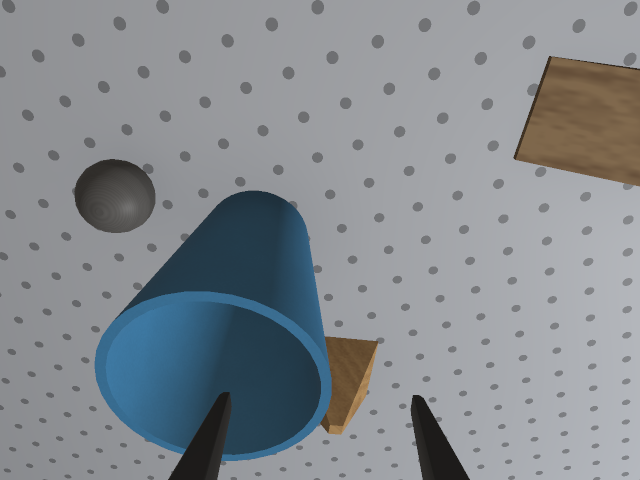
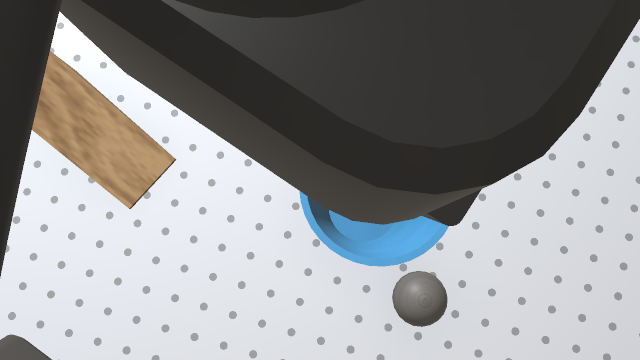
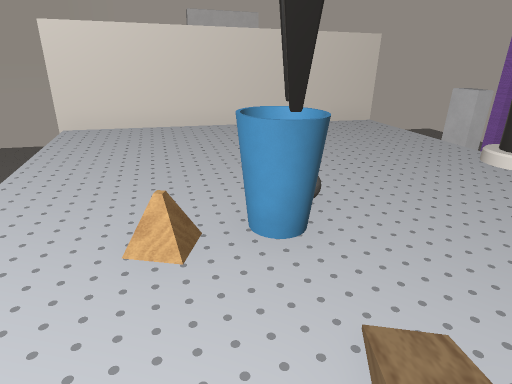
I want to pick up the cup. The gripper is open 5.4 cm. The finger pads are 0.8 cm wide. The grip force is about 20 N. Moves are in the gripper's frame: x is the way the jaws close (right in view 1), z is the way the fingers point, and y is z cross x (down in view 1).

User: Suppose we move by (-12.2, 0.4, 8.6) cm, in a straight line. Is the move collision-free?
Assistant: No
